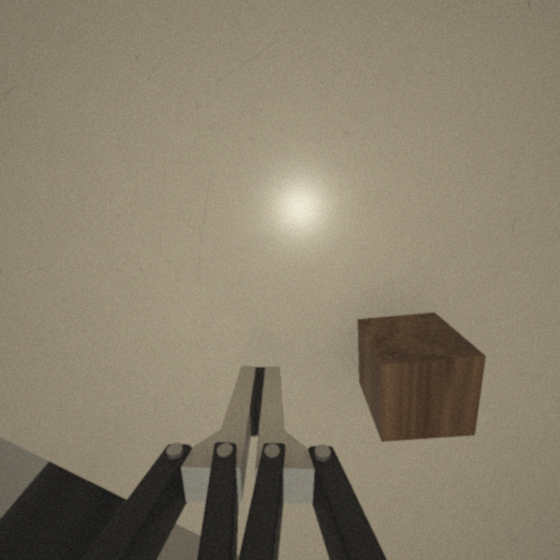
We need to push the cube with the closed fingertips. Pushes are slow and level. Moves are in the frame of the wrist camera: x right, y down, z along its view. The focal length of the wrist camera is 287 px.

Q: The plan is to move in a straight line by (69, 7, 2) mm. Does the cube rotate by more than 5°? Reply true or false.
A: true

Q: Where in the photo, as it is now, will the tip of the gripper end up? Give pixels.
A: (409, 393)
